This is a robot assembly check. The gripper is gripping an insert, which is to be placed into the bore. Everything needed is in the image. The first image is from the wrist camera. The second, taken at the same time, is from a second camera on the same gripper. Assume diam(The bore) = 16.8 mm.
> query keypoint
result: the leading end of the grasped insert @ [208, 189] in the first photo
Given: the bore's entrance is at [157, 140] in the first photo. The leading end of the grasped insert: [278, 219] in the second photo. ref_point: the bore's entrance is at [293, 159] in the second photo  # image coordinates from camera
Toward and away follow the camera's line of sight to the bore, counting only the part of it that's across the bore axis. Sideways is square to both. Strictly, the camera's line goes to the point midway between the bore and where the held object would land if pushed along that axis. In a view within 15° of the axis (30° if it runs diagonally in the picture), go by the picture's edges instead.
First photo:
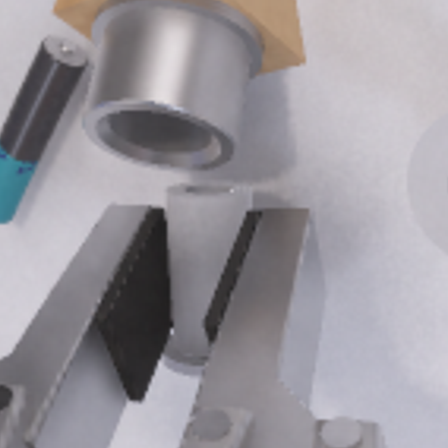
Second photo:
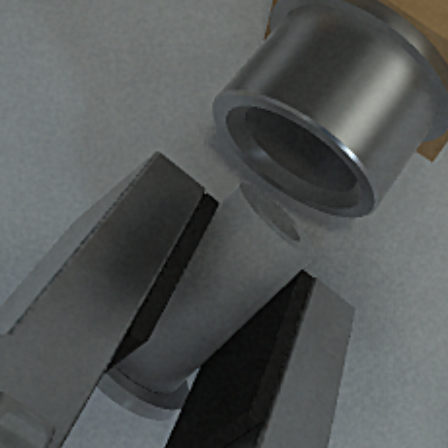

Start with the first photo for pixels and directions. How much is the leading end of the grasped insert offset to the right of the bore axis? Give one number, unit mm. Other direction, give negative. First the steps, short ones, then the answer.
Leading end at [208, 189], bore at [157, 140]
Gap along the axis ≈ 4.0 mm
Pushed straight in, it lands at [212, 166]
Its miss has a component of 57.8 px to the right
Scale that way ≈ 6.24 px/mm
Offset = 57.8 / 6.24 = 9.3 mm
Answer: 9.3
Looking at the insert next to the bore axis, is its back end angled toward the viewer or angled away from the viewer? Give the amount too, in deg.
Away, 31°
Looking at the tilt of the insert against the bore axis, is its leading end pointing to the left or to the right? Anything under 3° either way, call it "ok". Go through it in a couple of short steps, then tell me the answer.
Leading end at [208, 189]
10 mm back along its center line: [211, 249]
If it were straight, that would be at [200, 248]
The difference has a component of 11.8 px to the right
At about 6.21 px/mm, that's 11.8 / 6.21 = 1.9 mm
Its back end leans asin(1.9 / 10) = 11° that way, so its leading end points to the left
Answer: Left
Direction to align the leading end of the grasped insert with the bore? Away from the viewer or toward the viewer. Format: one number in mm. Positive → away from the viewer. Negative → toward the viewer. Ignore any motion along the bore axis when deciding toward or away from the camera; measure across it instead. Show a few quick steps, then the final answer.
The first photo: leading end at [208, 189], bore at [157, 140]
The second photo: leading end at [278, 219], bore at [293, 159]
Let g be the gap along the axis, d the offset away from the first photo's camera, and s the offset to the right in the first photo
s ≈ 9.3 mm
In the first photo it looks 6.0 mm out along the axis: 0.92 g + 0.39 d - 0.02 s = 6.0
In the second photo it looks 3.3 mm across the axis (right is positive): -0.62 d + 0.79 s = 3.3
Solving: g = 4.0 mm, d = 6.5 mm
Answer: -6.5
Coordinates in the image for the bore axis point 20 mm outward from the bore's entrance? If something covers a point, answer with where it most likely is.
[137, 265]
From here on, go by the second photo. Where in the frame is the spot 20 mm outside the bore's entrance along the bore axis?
[196, 286]
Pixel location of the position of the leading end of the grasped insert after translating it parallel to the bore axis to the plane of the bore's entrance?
[295, 197]
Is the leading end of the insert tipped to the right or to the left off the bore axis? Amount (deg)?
Right, 10°
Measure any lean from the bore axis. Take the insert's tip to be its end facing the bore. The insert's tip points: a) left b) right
b
